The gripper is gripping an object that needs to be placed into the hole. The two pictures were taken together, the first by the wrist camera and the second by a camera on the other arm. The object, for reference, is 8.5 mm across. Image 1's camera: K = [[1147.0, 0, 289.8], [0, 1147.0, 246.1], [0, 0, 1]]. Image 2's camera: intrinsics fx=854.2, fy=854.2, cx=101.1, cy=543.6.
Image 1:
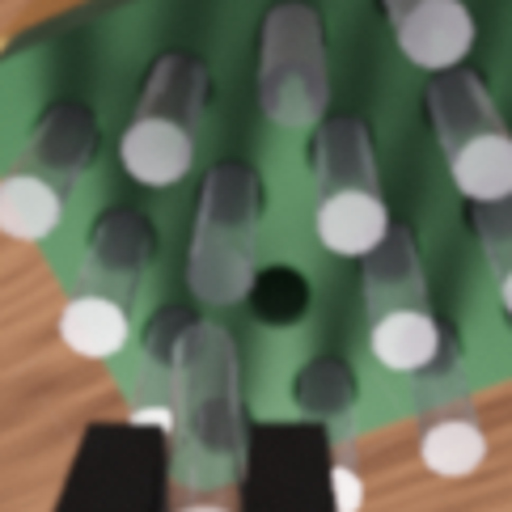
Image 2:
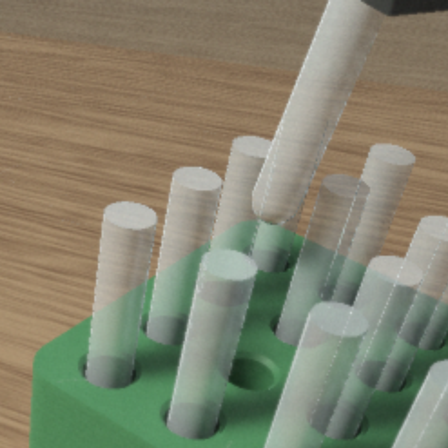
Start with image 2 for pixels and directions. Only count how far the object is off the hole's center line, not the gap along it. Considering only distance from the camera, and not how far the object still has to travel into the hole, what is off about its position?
It is too far from the camera
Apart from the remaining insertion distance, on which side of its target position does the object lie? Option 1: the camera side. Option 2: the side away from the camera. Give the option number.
2
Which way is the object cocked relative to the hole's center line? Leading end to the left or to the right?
left
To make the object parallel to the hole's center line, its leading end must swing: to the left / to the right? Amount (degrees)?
right, 8°
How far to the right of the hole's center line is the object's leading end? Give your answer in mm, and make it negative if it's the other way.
-4
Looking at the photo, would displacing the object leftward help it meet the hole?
No
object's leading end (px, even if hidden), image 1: (204, 343)
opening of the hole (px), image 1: (279, 295)
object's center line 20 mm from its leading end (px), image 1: (204, 401)
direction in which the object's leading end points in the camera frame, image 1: [-0.07, -0.28, 0.96]
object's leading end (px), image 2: (267, 220)
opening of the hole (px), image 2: (249, 370)
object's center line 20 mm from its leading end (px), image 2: (315, 105)
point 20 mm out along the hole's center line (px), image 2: (276, 276)
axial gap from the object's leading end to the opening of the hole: 24 mm
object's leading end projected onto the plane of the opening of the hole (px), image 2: (236, 334)
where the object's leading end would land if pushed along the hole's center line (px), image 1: (214, 272)
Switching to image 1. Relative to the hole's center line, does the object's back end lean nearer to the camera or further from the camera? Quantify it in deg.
nearer, 8°
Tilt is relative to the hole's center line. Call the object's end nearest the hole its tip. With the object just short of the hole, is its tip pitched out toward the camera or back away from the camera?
Back away from the camera
